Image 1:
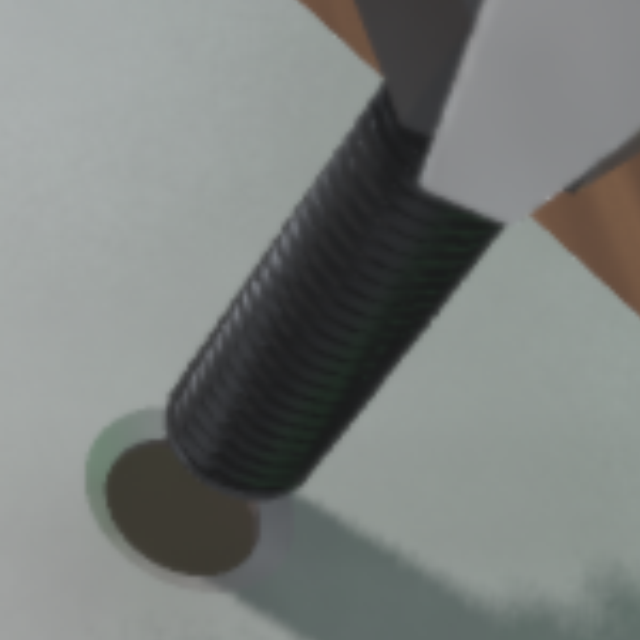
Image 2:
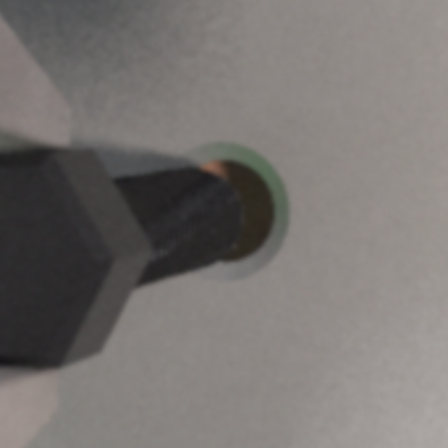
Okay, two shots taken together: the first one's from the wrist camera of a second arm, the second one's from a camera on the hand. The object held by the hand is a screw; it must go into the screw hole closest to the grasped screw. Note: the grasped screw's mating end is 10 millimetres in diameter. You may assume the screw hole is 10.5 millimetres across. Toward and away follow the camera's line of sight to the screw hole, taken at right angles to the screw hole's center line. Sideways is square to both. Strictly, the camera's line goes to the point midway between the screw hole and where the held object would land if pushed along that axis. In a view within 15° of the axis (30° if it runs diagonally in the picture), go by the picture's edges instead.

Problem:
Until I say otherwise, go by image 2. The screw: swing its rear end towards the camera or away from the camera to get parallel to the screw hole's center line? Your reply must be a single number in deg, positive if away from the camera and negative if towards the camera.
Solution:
0

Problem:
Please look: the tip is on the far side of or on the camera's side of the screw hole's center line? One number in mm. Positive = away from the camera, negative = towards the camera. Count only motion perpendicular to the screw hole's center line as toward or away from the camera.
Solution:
0
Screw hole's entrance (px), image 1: [188, 497]
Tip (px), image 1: [236, 437]
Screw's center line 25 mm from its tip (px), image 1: [389, 228]
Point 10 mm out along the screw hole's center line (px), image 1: [241, 425]
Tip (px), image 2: [196, 217]
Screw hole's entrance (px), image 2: [221, 211]
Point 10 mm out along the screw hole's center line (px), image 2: [193, 218]
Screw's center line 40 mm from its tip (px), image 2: [50, 249]
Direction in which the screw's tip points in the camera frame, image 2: [0.33, -0.02, 0.94]
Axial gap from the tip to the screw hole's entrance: 9 mm
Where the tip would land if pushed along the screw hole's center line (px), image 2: [219, 211]
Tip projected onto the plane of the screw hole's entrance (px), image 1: [191, 499]

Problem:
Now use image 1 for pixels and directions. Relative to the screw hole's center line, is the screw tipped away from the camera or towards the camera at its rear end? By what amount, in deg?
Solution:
0°
